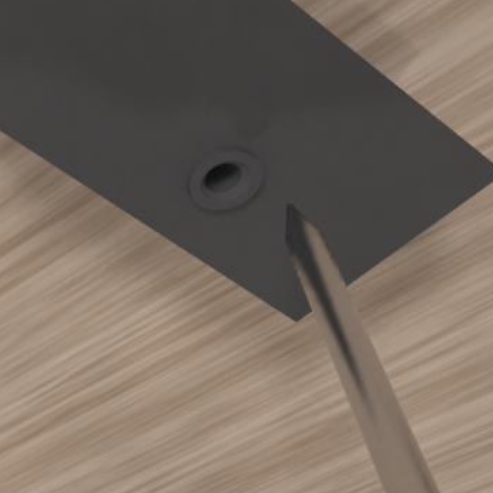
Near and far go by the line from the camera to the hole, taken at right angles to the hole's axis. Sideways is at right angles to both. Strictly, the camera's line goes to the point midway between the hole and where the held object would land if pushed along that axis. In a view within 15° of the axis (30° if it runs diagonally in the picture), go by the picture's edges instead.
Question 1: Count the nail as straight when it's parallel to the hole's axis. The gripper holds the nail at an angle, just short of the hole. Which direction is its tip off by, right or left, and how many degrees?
Right, 13.7 degrees
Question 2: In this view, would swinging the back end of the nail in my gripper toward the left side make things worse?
Yes
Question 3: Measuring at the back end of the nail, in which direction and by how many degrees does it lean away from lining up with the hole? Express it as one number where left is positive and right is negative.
+13.7°
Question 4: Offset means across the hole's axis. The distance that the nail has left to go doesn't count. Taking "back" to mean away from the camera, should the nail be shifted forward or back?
back
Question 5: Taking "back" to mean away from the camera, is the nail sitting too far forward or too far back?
too far forward
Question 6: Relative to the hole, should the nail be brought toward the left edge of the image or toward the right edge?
It should be brought toward the left edge.
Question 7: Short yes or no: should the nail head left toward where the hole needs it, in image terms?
Yes
